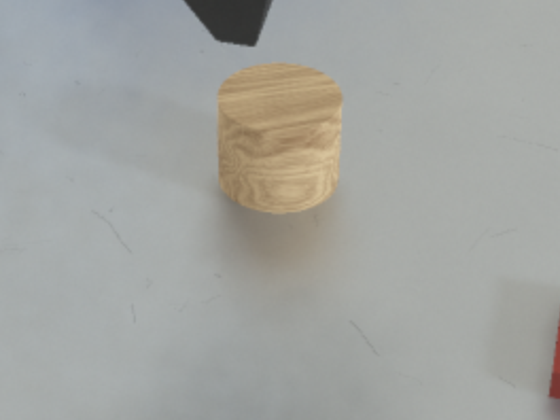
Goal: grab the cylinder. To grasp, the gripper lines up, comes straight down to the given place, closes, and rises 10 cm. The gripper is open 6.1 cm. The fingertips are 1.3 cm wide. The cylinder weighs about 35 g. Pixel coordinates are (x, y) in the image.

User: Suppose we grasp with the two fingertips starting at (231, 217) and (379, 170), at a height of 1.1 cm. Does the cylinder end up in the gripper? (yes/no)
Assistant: no
